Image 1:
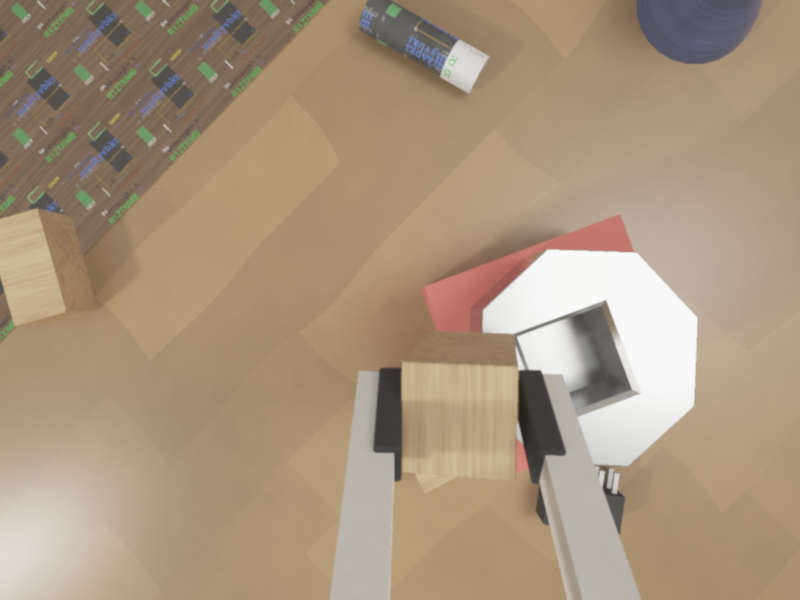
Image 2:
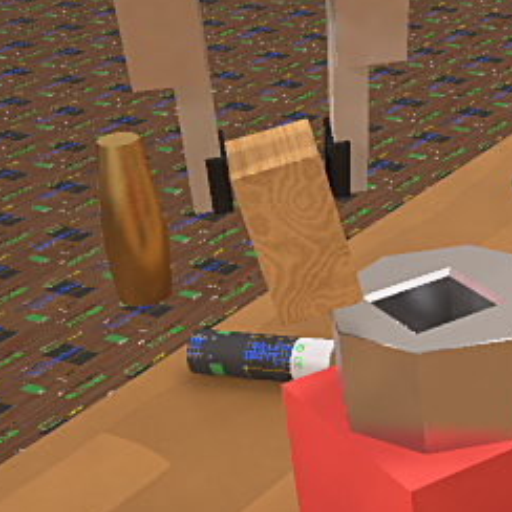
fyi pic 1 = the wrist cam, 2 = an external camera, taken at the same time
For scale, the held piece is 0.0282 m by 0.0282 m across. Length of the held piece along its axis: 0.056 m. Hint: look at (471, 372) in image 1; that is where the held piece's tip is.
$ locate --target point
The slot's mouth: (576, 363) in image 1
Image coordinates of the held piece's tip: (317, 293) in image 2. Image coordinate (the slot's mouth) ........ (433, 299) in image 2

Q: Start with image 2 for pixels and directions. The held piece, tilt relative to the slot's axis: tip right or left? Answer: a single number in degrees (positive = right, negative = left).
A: 9

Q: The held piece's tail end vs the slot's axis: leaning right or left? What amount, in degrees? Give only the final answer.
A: Left, 9°

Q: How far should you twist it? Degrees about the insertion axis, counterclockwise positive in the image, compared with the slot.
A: +21

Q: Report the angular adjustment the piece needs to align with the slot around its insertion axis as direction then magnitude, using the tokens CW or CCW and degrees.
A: CCW 21

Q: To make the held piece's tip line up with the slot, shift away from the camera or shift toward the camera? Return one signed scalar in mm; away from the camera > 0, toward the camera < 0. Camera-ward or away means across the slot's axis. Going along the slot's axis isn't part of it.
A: 6.6

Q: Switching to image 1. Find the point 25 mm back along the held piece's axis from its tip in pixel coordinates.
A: (466, 390)

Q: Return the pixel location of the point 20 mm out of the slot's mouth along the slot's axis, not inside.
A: (595, 371)

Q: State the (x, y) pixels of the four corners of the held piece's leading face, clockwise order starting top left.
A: (430, 330), (513, 333), (511, 414), (430, 410)

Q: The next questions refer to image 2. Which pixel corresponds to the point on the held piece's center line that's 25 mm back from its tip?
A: (296, 230)

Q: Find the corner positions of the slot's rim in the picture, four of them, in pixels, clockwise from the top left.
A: (369, 297), (448, 270), (499, 301), (418, 330)

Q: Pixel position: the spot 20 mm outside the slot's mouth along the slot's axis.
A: (429, 246)

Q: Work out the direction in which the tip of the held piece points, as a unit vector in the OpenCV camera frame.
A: [0.17, 0.82, 0.54]

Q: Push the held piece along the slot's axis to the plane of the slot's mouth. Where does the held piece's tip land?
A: (320, 319)

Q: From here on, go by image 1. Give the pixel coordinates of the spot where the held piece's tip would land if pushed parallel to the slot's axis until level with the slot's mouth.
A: (467, 368)
